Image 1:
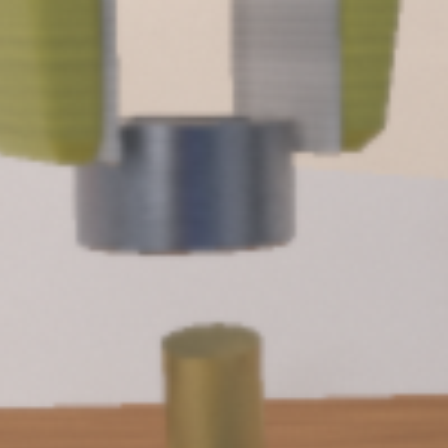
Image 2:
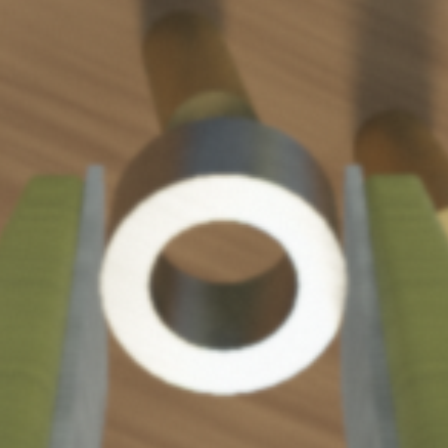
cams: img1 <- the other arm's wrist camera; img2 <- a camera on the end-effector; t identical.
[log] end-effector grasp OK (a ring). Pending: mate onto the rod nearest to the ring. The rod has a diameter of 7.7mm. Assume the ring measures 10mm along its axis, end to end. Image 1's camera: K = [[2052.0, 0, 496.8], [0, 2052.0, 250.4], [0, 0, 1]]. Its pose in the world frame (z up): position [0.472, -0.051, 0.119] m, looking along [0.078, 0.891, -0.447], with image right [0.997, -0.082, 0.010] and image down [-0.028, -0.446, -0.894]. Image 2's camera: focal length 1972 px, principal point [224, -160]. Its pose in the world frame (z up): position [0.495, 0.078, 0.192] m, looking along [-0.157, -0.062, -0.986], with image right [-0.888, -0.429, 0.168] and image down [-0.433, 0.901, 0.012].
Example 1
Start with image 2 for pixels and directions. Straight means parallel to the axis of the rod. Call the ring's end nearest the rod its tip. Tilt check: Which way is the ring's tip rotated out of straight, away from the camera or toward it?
The tip is rotated 7.9° toward the camera.
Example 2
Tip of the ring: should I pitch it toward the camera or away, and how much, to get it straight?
Away, 7.9°
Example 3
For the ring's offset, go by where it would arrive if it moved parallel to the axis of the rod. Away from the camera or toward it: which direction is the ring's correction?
Toward the camera.
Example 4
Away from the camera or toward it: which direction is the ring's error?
Away from the camera.
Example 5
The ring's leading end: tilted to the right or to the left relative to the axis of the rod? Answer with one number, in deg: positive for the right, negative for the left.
8.8
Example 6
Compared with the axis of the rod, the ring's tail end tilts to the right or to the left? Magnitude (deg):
8.8° left
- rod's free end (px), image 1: [211, 341]
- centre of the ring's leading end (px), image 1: [186, 242]
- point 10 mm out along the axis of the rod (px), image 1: [205, 217]
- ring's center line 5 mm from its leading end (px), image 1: [185, 178]
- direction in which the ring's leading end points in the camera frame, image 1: [0.01, 0.99, 0.12]
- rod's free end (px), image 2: [214, 140]
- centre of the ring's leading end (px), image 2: [224, 218]
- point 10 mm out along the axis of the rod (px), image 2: [228, 180]
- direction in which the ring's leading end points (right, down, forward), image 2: [0.00, -0.31, 0.95]
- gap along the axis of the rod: 0.0069 m
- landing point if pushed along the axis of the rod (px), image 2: [214, 188]
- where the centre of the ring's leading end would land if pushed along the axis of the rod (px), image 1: [190, 326]
